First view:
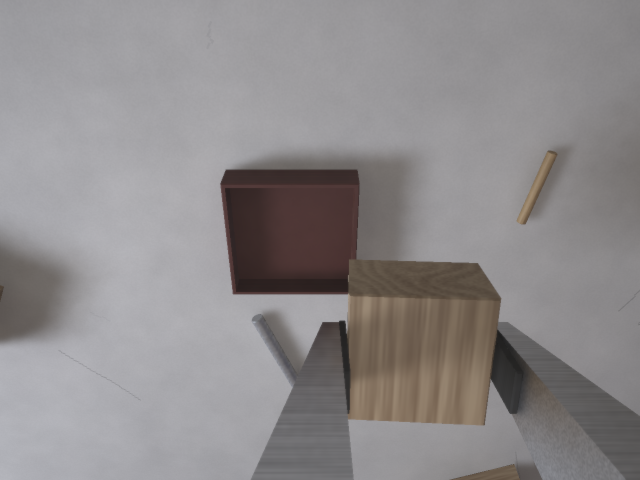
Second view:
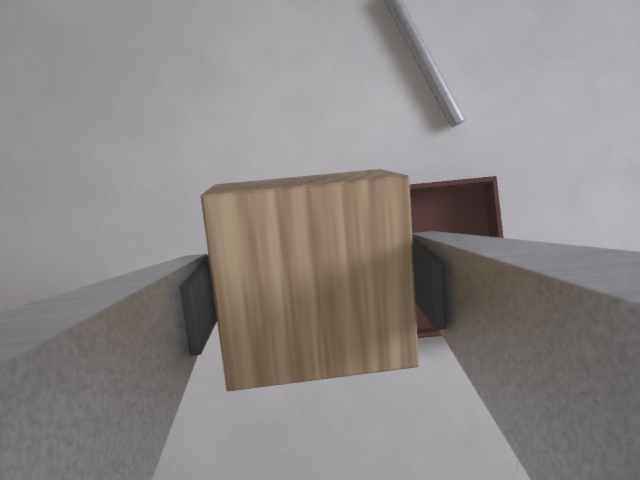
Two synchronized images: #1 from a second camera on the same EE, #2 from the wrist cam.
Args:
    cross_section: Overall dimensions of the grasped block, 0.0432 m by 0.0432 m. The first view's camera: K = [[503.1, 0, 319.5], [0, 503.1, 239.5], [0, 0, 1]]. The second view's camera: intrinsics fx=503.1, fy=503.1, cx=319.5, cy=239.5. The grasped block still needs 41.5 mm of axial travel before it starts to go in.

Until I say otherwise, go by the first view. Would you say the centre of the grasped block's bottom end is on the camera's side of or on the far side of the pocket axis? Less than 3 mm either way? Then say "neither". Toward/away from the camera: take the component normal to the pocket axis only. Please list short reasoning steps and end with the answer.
The first view: leading end at [408, 317], pocket at [291, 243]
The second view: leading end at [305, 256], pocket at [429, 259]
Let g be the gap along the axis, d the offset away from the first view's camera, and s the offset to the right in the first view
s ≈ 42.6 mm
In the first view it looks 22.5 mm out along the axis: 0.53 g + 0.83 d - 0.16 s = 22.5
In the second view it looks -0.7 mm across the axis (down is positive): -0.98 d + 0.19 s = -0.7
Solving: g = 41.3 mm, d = 9.0 mm
=> far side
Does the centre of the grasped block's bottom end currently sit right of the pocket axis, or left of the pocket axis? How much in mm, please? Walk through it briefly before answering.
Leading end at [408, 317], pocket at [291, 243]
Gap along the axis ≈ 41.5 mm
Pushed straight in, it lands at [394, 253]
Its miss has a component of 101.2 px right
Scale that way ≈ 2.38 px/mm
Offset = 101.2 / 2.38 = 42.5 mm
=> right, 42.5 mm
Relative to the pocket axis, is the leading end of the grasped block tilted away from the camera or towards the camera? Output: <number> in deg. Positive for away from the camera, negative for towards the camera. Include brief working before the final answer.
Leading end at [408, 317]
20 mm back along its center line: [415, 346]
If it were straight, that would be at [418, 358]
The difference has a component of 10.8 px towards the camera
At about 2.3 px/mm, that's 10.8 / 2.3 = 4.7 mm
Its back end leans asin(4.7 / 20) = 14° that way, so its leading end points away from the camera
=> 14
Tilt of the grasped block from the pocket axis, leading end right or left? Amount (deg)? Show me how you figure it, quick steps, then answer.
Leading end at [408, 317]
20 mm back along its center line: [415, 346]
If it were straight, that would be at [418, 358]
The difference has a component of 2.6 px left
At about 3.17 px/mm, that's 2.6 / 3.17 = 0.8 mm
Its back end leans asin(0.8 / 20) = 2° that way, so its leading end points right
=> right, 2°
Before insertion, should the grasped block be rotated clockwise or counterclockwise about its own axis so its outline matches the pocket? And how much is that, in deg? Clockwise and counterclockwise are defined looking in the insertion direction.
0°
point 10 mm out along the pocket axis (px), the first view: [290, 256]
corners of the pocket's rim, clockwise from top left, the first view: [224, 188], [355, 188], [351, 292], [236, 292]
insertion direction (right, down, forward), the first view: [0.00, -0.52, 0.85]
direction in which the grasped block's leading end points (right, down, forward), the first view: [0.06, -0.31, 0.95]
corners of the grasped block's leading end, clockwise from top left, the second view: [217, 186], [377, 171], [386, 321], [236, 339]
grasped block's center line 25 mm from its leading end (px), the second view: [314, 281]
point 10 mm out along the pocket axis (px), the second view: [436, 259]
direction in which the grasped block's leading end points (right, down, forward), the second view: [-0.10, -0.19, 0.98]
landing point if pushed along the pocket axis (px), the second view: [306, 257]
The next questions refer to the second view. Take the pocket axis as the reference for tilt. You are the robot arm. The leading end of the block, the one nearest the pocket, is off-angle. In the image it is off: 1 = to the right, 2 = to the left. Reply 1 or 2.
2
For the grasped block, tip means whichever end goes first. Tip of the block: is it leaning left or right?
Left.
